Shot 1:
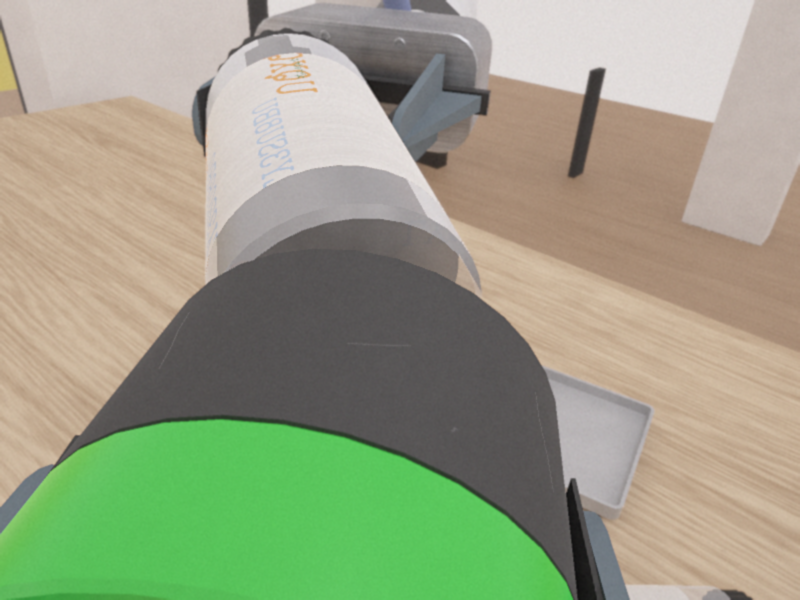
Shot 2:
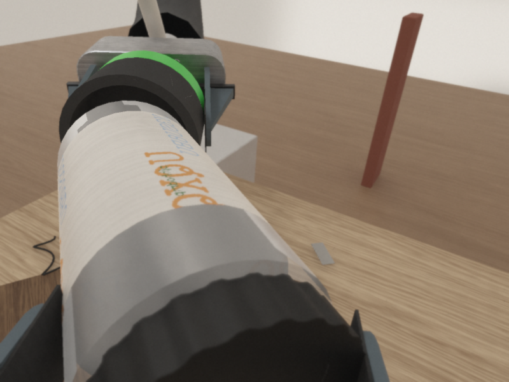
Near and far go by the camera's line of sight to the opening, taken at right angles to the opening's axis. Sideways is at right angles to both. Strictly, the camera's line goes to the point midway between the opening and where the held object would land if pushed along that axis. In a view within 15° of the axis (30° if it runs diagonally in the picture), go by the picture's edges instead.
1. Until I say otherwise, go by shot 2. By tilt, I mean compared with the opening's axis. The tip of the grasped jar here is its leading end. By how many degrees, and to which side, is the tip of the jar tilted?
17° to the left
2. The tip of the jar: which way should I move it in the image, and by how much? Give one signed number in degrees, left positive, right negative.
-17°
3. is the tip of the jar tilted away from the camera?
yes
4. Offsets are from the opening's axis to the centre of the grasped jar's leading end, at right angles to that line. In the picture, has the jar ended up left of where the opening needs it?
No
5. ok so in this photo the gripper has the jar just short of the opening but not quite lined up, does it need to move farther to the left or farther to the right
farther to the left
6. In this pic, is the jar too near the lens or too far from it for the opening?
Too near
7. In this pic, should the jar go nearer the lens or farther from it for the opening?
Farther
